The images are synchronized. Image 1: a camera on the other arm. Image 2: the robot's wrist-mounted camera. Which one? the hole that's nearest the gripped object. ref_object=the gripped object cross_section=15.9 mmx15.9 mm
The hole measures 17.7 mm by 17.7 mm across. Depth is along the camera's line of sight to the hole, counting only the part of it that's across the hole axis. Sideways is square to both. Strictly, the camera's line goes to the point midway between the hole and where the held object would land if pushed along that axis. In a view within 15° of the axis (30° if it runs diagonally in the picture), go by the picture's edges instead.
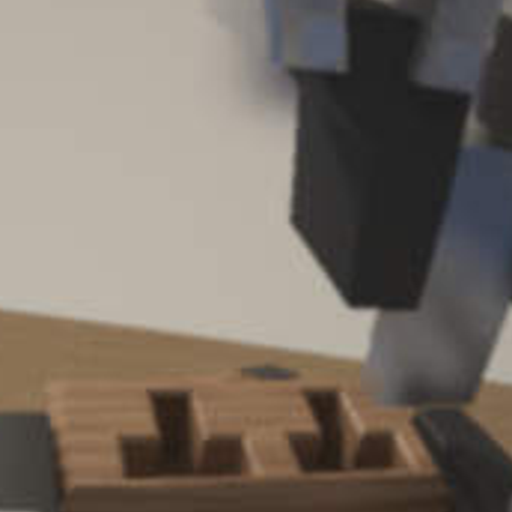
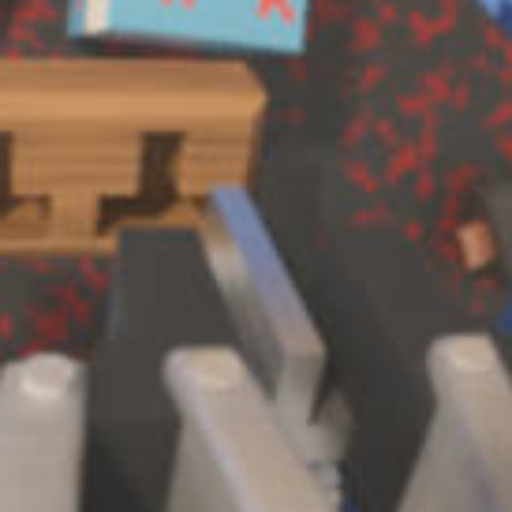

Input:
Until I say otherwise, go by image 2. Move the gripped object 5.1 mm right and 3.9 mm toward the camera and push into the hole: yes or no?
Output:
No. That move goes the wrong way. Shift the gripped object 5.1 mm left and 3.9 mm toward the camera. Then push it straight in.

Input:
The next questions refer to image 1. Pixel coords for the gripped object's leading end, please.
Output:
(402, 370)

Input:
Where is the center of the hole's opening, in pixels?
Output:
(340, 427)

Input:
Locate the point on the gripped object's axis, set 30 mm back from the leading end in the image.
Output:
(461, 171)

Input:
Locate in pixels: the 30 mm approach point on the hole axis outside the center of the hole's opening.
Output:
(394, 244)

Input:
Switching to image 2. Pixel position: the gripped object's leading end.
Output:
(218, 237)

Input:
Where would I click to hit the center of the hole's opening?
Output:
(161, 189)

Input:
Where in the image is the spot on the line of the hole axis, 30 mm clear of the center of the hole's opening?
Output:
(204, 310)

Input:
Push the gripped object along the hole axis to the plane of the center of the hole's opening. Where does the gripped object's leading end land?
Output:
(201, 197)

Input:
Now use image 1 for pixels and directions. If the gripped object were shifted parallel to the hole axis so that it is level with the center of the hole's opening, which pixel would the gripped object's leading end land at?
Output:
(380, 432)
